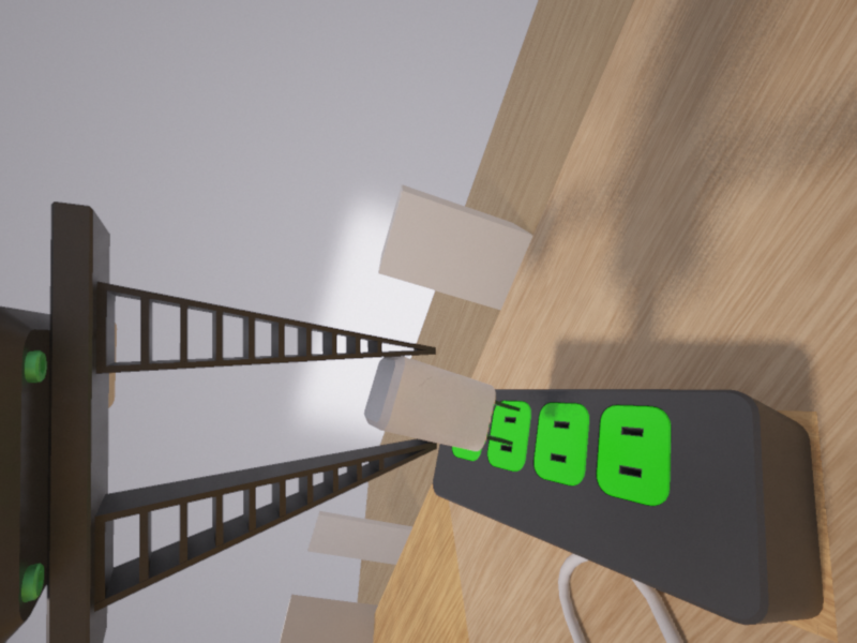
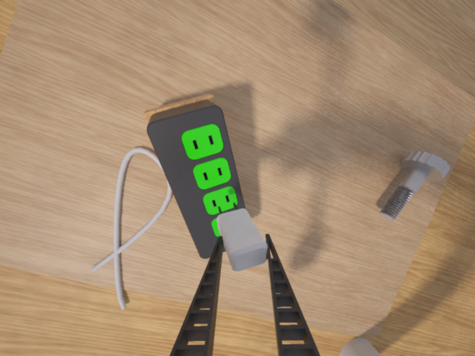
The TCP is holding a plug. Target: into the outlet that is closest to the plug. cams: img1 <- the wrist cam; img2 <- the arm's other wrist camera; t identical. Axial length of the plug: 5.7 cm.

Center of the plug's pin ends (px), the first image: (511, 425)
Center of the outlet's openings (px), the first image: (559, 441)
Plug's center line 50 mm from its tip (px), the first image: (399, 394)
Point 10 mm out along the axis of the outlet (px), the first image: (542, 436)
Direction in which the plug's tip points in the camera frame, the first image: [0.82, 0.32, 0.47]
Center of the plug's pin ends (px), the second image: (226, 207)
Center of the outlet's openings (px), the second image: (220, 201)
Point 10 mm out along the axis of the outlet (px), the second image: (223, 206)
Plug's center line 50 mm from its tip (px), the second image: (246, 250)
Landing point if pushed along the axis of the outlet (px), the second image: (221, 195)
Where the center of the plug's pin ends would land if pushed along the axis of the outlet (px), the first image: (548, 435)
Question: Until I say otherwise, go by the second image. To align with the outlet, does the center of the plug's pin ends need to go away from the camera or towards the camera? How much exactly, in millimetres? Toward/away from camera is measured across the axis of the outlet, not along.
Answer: Away, 5.9 mm
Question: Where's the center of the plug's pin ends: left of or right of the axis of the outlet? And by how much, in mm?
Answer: Right, 2.3 mm
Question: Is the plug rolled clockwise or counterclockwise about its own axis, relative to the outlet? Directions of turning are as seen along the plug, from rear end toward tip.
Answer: Clockwise
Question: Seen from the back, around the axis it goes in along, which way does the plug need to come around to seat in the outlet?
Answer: Counterclockwise
